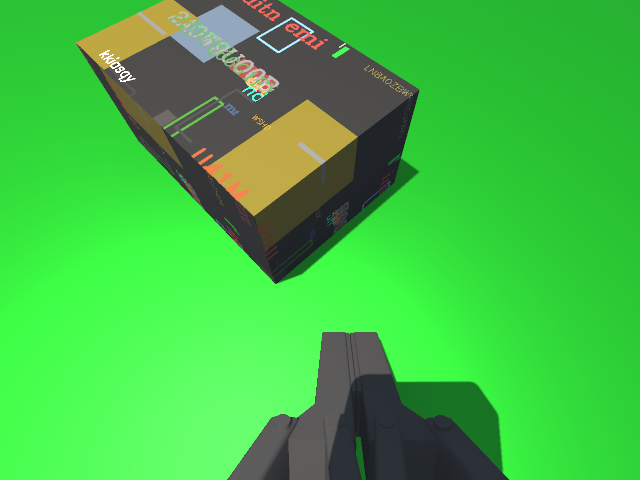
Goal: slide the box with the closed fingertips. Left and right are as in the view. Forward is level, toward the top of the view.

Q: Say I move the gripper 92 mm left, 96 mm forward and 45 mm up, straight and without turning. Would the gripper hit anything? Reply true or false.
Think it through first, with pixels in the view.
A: Path of the gripper's tip: (349, 352) to (134, 104)
Height above the table: 10 mm to 55 mm
After 40 mm, a finger hits the box at (267, 258).
Answer: true

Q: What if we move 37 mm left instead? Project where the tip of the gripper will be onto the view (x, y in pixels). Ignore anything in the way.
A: (261, 352)
